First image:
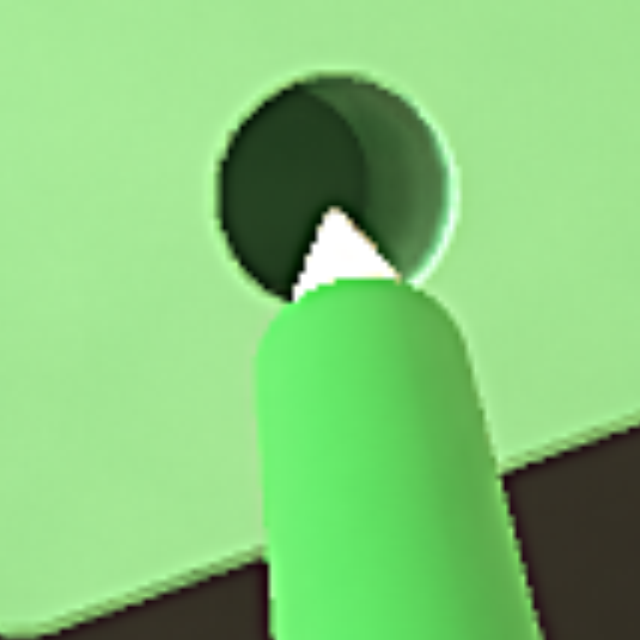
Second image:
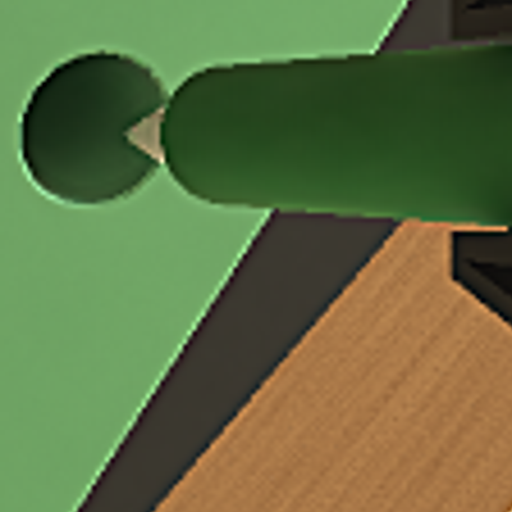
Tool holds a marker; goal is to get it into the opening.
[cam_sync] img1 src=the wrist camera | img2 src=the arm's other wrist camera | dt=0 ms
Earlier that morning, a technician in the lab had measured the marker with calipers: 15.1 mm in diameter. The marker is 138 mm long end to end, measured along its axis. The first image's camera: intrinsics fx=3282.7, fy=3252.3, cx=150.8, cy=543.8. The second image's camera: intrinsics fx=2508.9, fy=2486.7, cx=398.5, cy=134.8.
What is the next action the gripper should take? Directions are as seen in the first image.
Swing the marker's back end 5° to the right and 17° toward the top of the picture, pivoting on its leading end. Move the marker 2 mm to the right and 2 mm toward the top of the picture. Then push it straight in.
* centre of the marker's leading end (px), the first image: x=335, y=220
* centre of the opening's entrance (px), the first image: x=335, y=195
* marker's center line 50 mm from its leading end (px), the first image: x=375, y=460
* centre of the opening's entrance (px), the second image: x=96, y=130
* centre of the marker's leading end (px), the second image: x=132, y=135
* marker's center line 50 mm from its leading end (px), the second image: x=276, y=135
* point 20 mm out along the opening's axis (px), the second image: x=162, y=176
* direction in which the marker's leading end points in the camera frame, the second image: [-0.39, 0.00, 0.92]
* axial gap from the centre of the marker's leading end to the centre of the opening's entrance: 11 mm
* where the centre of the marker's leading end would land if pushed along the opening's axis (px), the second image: x=98, y=112
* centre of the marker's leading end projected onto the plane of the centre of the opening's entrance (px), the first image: x=316, y=216
